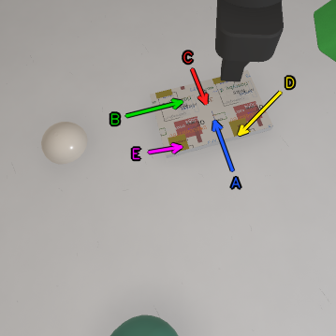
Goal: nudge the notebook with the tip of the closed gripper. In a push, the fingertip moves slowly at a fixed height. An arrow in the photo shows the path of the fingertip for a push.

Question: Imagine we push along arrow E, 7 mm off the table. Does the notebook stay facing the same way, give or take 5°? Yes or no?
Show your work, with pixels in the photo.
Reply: The push goes from [149, 152] to [180, 146].
In the photo, it goes mostly right.
The center of mass is at [209, 111].
The push's line passes below the center of mass.
Pushing right, below the center of mass, turns it counterclockwise.
Answer: No
